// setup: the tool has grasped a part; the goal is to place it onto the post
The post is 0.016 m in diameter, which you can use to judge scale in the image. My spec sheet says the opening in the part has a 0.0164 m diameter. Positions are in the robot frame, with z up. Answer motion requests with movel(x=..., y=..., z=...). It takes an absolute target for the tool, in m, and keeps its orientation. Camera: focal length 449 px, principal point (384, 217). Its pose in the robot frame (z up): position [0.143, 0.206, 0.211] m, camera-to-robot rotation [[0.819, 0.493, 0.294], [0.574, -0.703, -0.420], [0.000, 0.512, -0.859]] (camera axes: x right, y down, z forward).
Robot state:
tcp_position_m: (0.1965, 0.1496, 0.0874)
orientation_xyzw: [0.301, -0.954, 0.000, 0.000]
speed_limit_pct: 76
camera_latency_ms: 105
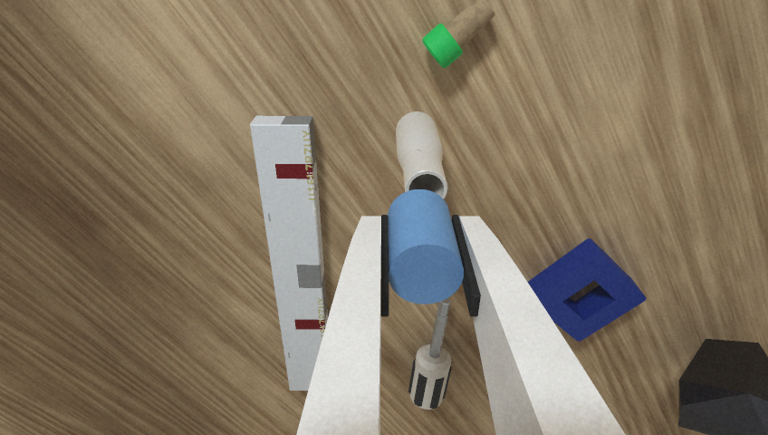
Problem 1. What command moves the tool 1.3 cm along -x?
movel(x=0.1835, y=0.1496, z=0.0874)
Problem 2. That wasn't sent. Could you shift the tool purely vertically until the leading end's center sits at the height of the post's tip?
movel(x=0.1965, y=0.1496, z=0.0677)
